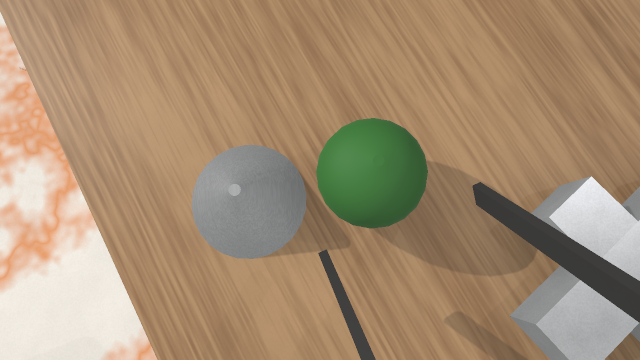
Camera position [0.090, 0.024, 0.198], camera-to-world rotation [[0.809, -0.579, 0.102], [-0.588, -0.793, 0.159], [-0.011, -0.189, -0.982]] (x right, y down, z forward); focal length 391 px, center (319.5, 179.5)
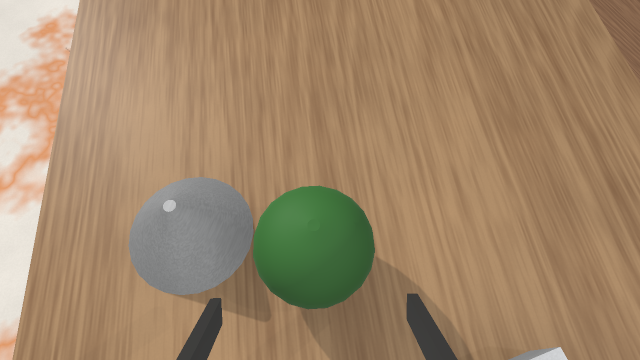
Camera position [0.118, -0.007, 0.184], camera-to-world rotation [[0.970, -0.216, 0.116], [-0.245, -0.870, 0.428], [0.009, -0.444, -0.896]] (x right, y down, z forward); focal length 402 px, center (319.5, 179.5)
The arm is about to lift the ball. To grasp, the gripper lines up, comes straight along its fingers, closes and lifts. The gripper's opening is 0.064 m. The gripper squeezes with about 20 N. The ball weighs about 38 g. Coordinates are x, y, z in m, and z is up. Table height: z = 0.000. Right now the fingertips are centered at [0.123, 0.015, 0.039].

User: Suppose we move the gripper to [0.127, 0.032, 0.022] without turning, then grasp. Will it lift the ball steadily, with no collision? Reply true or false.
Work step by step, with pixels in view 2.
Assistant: Open fingertips: [236, 270] and [394, 267]
Their height above the table: 0.022 m
Way in: clear.
The fingers overlap it by 0.021 m from their tips.
Width at the pads: 0.047 m
Once gripped, the pads press on it about 20° from head-on.
Weight: about 38 g
Center of mass: [313, 245]
The pads can hold that.
Answer: true
